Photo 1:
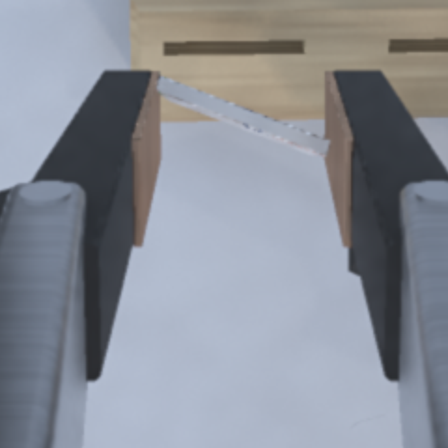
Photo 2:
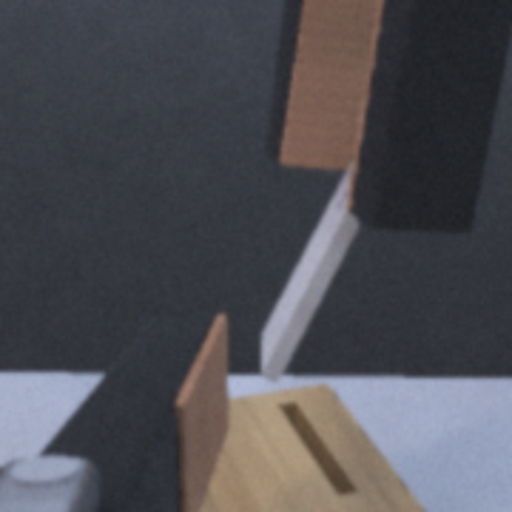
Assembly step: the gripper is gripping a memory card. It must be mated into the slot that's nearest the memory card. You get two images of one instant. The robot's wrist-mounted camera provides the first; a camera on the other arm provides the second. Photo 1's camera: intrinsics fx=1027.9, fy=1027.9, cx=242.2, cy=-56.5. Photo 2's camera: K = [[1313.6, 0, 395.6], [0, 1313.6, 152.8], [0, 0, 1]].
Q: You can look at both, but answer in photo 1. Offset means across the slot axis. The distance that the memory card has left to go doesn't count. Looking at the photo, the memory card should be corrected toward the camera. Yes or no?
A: Yes

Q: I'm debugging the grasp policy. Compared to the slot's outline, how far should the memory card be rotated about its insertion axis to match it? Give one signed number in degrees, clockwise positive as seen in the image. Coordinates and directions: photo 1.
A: -21°

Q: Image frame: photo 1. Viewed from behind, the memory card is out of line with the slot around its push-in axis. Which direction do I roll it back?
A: Counterclockwise

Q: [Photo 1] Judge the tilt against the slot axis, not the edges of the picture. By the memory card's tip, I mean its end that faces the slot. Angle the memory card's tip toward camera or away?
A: toward

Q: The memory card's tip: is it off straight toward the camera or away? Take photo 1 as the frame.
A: Away, by 30°.

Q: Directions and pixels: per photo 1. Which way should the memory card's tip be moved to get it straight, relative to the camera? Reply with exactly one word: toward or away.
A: toward

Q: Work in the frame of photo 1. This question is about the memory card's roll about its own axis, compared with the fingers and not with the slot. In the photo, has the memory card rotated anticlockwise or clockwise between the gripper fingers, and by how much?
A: It has rotated 21° clockwise between the fingers.
